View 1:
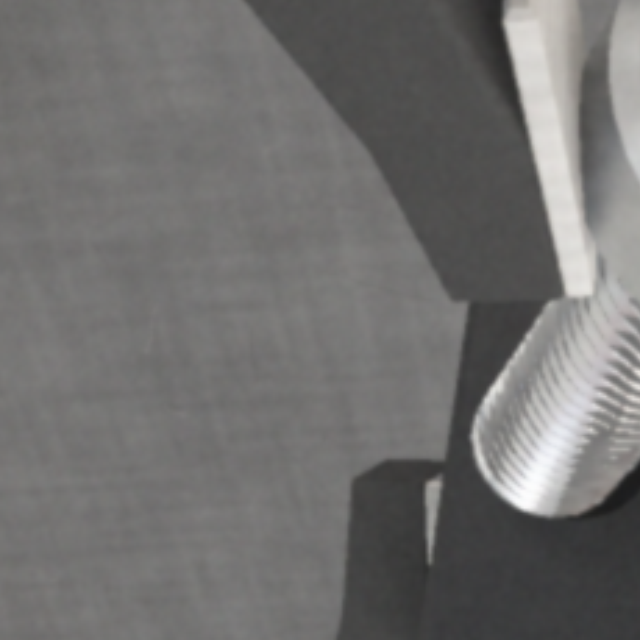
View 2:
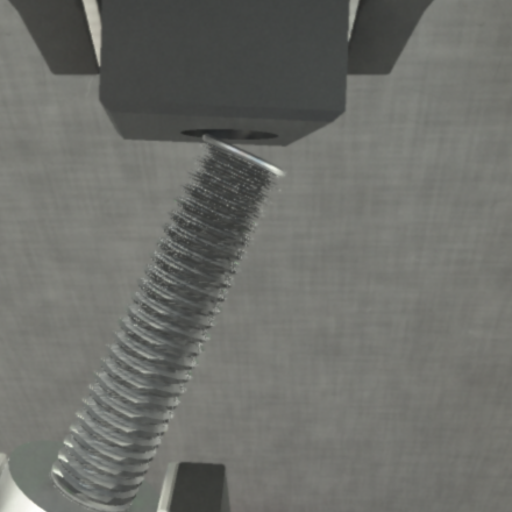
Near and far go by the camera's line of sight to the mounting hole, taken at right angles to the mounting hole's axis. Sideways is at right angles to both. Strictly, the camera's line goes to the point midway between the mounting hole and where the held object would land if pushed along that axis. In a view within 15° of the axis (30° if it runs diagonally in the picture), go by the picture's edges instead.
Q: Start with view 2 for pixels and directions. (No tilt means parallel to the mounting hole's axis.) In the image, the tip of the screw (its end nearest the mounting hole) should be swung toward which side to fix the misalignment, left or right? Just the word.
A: left

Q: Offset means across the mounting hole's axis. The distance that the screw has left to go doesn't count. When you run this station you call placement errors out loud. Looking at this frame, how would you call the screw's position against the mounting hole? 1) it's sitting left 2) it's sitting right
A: 2

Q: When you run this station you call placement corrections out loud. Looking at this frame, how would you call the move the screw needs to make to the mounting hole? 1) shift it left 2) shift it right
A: 1

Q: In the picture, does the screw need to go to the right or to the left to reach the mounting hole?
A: It needs to go to the left.

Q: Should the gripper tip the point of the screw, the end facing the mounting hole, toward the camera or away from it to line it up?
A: Away from it

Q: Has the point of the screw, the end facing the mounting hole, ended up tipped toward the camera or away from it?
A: Toward the camera

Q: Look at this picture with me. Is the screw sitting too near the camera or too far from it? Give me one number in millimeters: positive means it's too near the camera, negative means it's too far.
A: +1.4 mm

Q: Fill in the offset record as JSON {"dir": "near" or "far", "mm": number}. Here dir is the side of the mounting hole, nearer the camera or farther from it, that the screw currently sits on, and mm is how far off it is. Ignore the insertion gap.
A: {"dir": "near", "mm": 1.4}

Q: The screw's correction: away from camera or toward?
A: Away from the camera.
